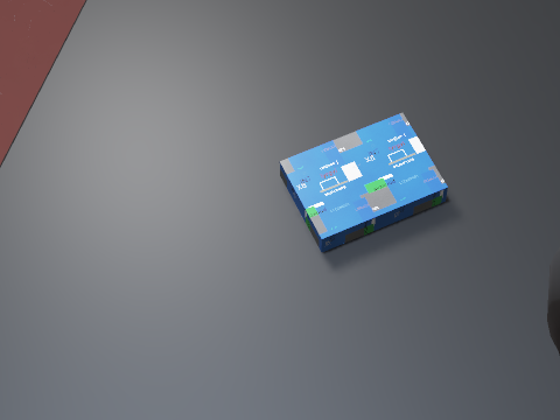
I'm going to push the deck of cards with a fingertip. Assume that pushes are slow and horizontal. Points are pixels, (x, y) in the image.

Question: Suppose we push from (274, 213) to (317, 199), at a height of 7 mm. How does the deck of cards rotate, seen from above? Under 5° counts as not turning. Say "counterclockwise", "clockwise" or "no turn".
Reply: no turn
